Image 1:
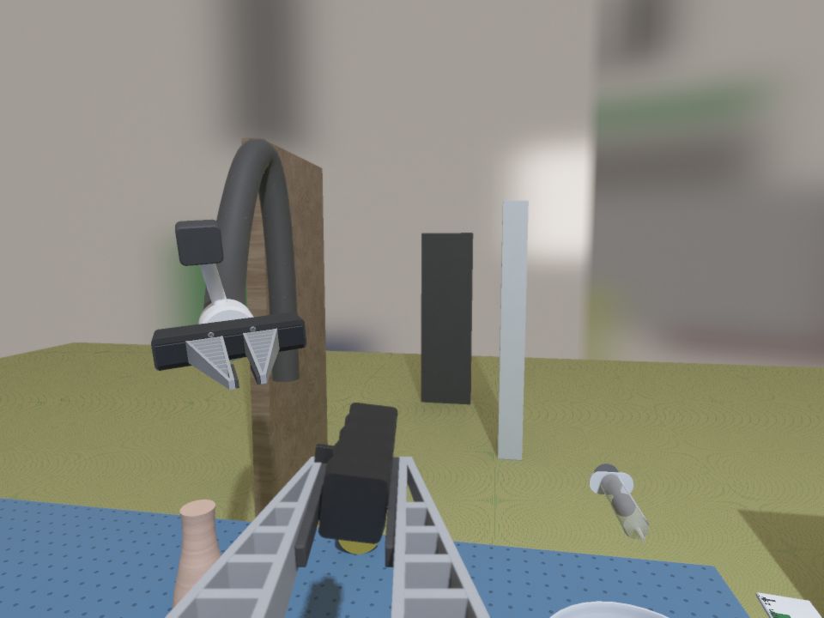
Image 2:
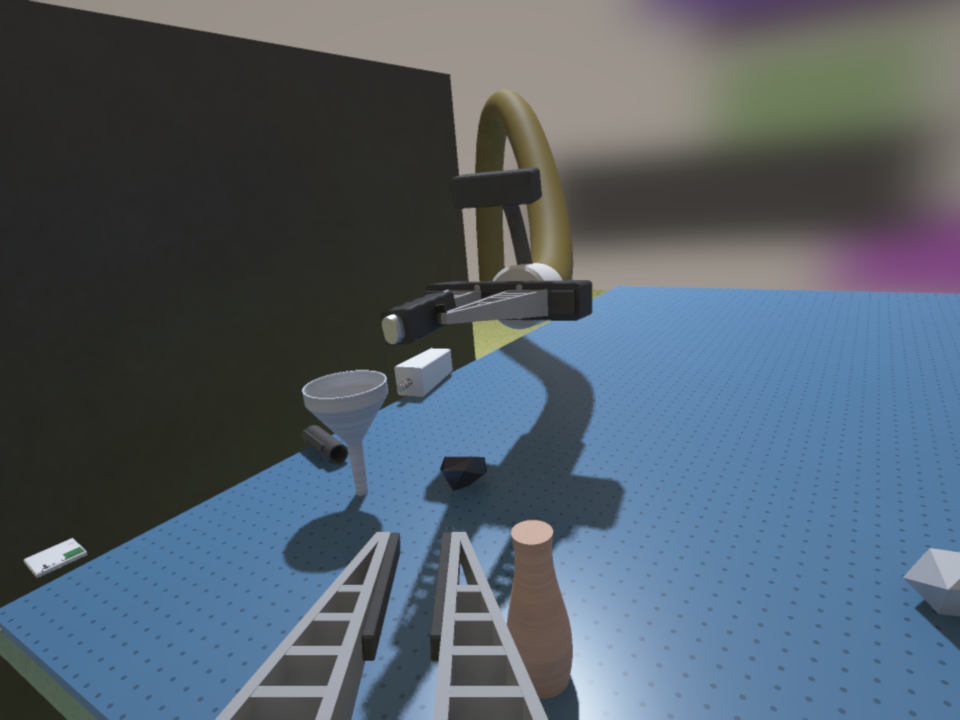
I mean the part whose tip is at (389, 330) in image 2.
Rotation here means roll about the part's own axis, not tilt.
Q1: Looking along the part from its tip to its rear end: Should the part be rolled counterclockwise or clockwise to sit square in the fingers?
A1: Clockwise
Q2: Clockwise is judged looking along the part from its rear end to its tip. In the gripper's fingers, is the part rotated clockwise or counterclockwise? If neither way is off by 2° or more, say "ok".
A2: Clockwise
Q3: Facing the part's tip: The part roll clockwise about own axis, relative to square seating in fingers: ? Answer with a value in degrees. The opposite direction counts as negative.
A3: -7
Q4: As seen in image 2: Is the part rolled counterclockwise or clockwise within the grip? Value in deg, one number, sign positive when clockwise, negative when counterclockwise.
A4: -7
